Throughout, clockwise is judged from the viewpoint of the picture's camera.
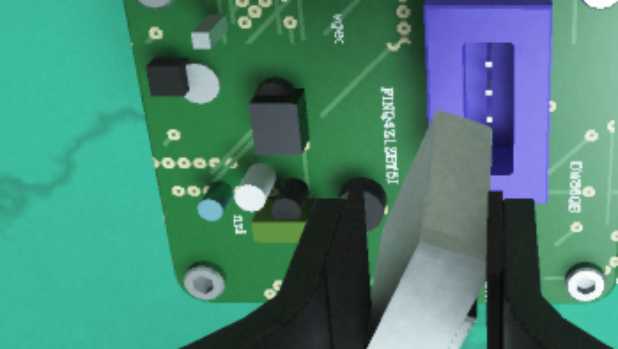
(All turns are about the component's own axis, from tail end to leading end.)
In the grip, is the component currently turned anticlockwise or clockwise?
Clockwise

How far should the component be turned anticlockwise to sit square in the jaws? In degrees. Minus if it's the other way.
22
